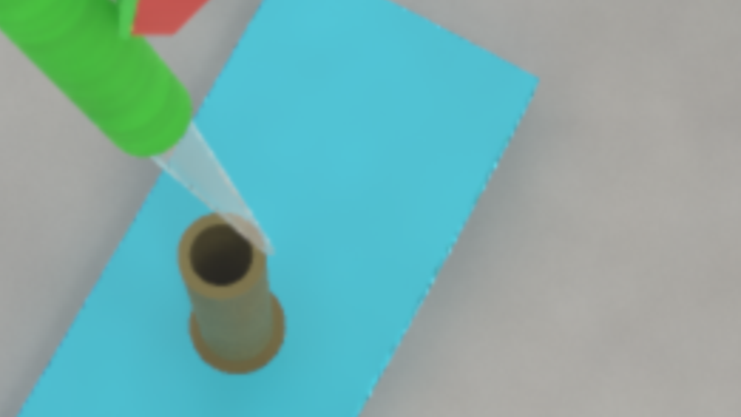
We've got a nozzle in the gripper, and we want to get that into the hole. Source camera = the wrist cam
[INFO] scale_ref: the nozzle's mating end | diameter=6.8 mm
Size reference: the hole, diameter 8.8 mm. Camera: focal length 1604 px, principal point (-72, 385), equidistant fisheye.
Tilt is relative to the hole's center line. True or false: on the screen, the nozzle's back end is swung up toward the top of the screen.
True
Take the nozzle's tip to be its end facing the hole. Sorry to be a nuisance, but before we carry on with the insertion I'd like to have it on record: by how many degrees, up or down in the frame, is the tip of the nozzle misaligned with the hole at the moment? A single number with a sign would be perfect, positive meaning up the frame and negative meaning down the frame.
-4°
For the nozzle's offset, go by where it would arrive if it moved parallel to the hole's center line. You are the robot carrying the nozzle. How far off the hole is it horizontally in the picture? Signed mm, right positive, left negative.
+6.6 mm
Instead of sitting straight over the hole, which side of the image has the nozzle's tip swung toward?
Right
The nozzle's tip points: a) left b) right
b
